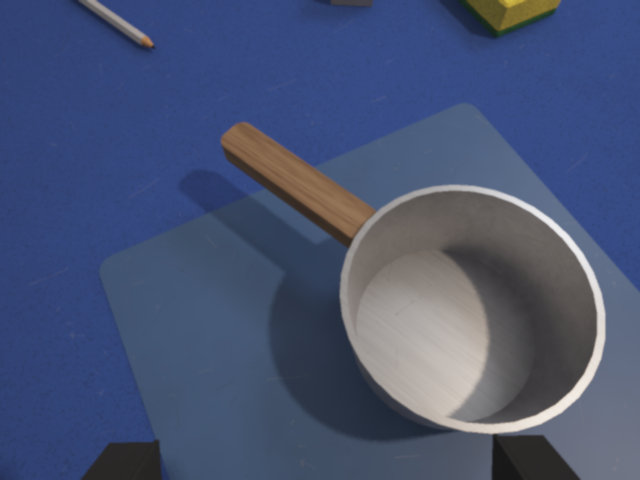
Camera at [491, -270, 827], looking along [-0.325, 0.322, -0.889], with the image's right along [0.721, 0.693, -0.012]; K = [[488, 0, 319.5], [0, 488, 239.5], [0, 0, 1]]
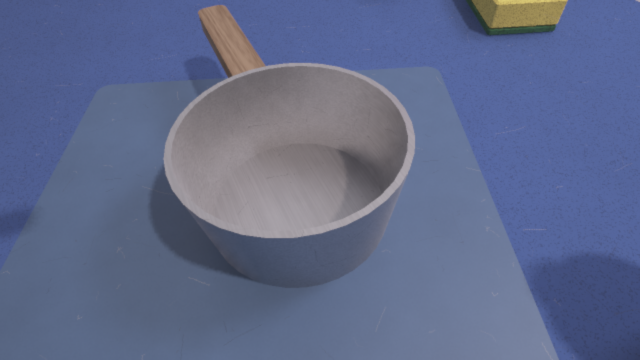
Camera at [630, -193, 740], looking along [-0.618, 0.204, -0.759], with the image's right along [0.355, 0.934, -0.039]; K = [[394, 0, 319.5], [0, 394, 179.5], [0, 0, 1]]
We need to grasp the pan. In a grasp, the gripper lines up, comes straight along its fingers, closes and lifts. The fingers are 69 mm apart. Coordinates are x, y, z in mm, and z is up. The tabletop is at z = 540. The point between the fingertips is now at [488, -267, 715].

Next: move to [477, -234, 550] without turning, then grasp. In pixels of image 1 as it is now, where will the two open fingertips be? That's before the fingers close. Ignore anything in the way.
[290, 418] and [418, 415]

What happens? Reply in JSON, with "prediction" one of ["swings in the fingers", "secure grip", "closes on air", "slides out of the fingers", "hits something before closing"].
{"prediction": "hits something before closing"}
